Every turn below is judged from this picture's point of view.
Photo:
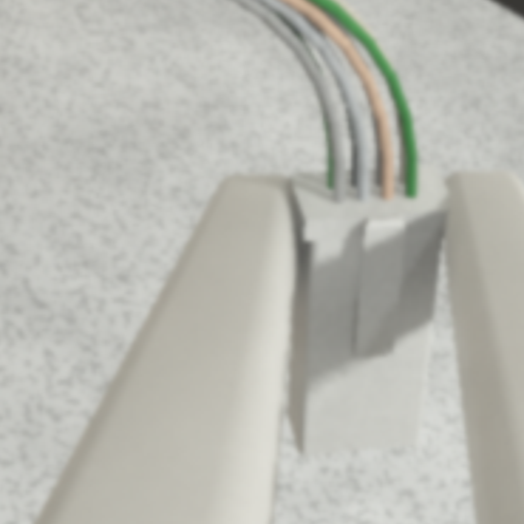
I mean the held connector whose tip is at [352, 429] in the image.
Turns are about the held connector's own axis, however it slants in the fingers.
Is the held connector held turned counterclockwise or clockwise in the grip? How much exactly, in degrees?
Counterclockwise, 13°

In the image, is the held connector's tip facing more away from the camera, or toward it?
Away
